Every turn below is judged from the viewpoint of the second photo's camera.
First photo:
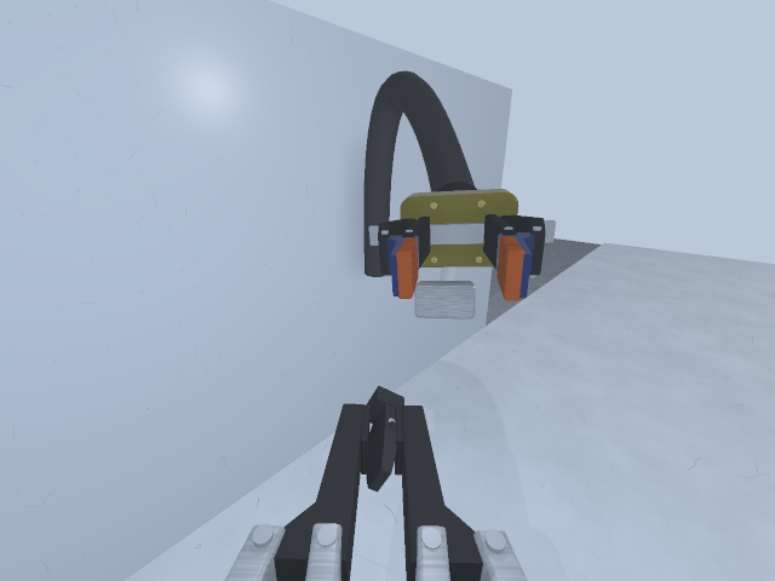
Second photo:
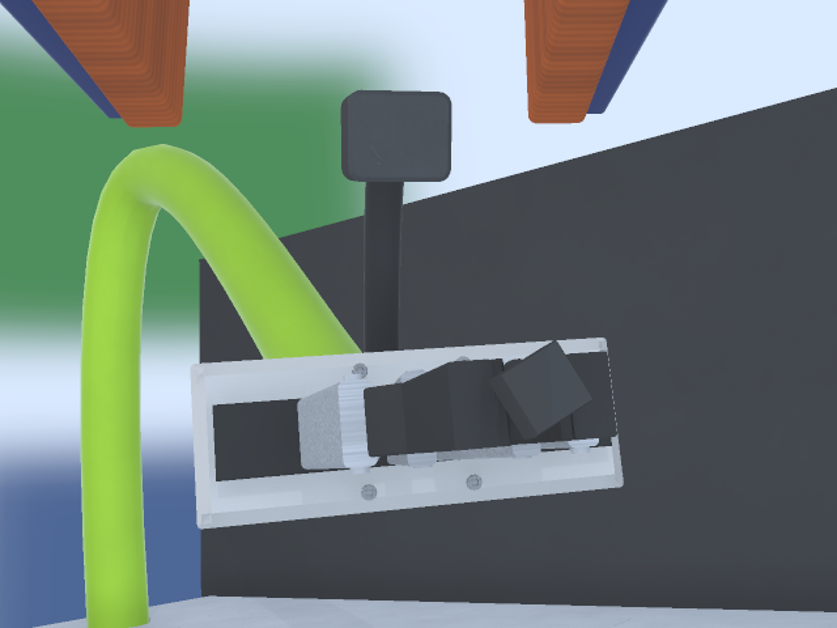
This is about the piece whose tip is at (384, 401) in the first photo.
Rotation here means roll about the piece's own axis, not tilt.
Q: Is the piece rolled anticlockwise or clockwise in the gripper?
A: Anticlockwise
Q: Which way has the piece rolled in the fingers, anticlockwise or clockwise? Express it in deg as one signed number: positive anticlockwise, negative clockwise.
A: 26
